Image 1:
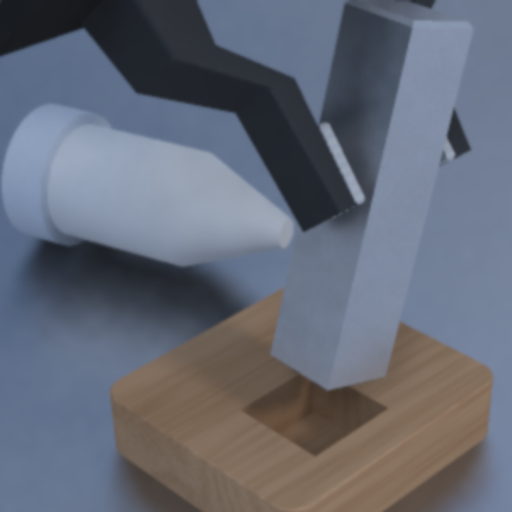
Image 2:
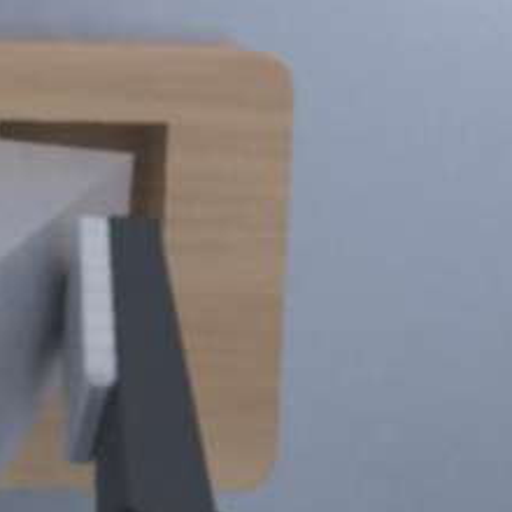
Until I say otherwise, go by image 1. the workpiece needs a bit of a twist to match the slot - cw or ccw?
ccw
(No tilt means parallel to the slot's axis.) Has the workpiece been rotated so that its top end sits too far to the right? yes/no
yes
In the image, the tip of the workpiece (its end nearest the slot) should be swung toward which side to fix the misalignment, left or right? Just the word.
right
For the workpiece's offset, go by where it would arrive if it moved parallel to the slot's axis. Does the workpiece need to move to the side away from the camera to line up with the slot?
No
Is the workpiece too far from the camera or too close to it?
Too far from the camera, by 2 mm.
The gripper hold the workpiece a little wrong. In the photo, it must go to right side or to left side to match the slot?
Left side
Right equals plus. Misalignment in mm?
2 mm
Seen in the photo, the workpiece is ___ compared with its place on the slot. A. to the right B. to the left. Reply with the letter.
A
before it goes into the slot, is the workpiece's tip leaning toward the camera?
yes
